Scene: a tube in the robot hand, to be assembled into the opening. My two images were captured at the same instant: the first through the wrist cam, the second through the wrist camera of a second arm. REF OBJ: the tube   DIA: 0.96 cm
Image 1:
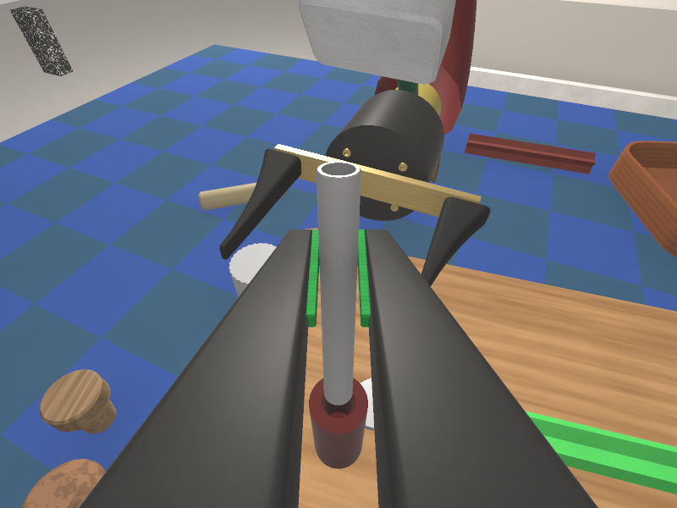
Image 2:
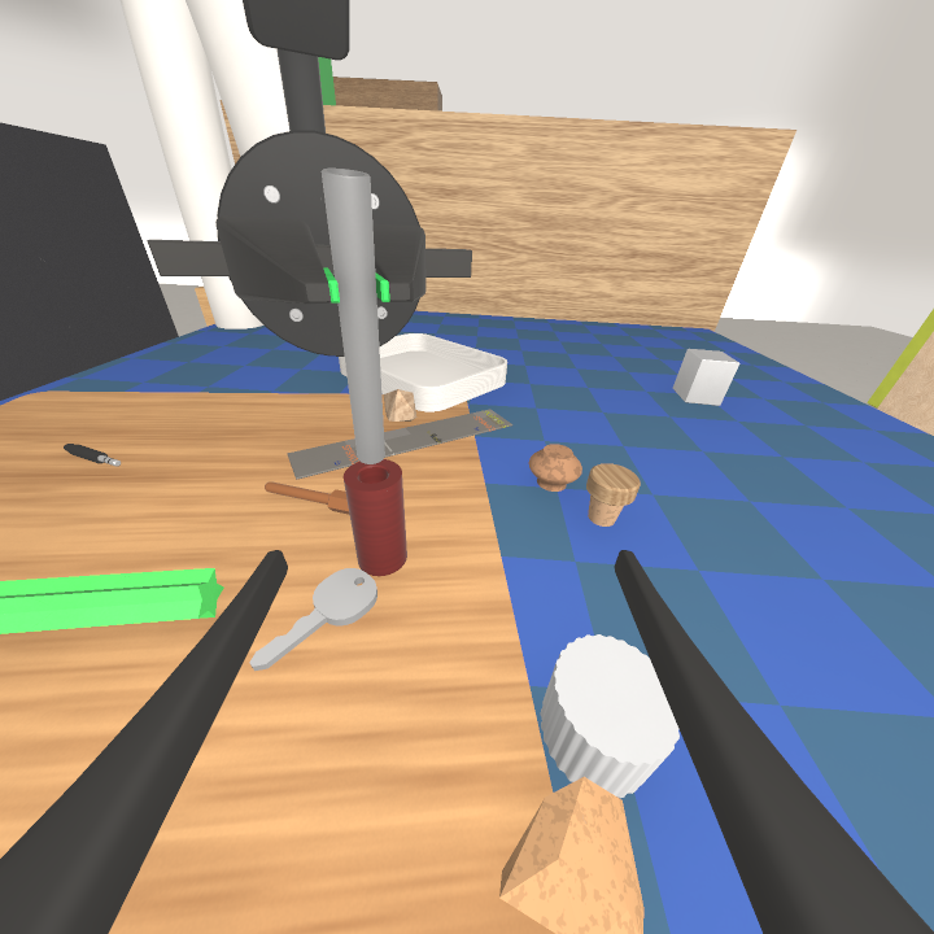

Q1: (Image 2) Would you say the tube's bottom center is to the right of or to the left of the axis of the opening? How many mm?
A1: Right, 0.1 mm

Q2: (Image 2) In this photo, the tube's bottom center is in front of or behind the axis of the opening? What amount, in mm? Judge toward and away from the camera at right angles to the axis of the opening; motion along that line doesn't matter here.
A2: 0.0 mm

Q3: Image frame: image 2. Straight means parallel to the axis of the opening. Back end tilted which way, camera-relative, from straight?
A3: Toward the camera.

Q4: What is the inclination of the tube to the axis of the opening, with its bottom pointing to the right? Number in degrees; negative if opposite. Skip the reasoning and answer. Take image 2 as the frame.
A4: -1

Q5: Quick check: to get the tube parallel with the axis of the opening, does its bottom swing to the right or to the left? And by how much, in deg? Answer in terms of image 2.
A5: Right, 1°
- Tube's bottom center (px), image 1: [338, 392]
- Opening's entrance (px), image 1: [338, 402]
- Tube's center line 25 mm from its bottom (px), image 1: [338, 341]
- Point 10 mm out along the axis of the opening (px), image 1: [338, 390]
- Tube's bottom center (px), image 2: [371, 454]
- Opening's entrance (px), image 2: [373, 473]
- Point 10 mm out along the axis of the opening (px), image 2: [370, 450]
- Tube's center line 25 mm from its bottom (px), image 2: [365, 395]
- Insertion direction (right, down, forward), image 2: [-0.05, 0.83, 0.55]
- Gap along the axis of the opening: 8.2 mm
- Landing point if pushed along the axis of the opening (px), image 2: [373, 473]
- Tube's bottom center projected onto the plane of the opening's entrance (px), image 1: [338, 402]
